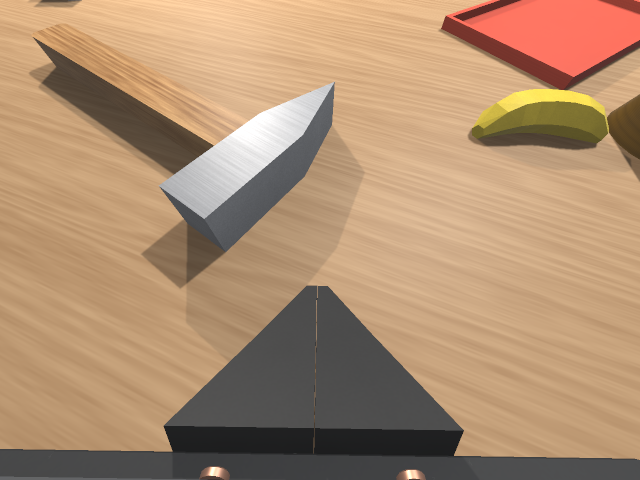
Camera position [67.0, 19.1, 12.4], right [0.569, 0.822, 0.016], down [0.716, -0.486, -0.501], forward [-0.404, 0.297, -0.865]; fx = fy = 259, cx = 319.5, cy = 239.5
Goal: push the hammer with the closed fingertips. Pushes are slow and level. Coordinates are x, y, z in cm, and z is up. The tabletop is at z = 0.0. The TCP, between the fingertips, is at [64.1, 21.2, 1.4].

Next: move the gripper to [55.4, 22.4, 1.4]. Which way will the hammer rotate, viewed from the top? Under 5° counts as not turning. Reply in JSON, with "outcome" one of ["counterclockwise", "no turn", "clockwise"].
{"outcome": "no turn"}
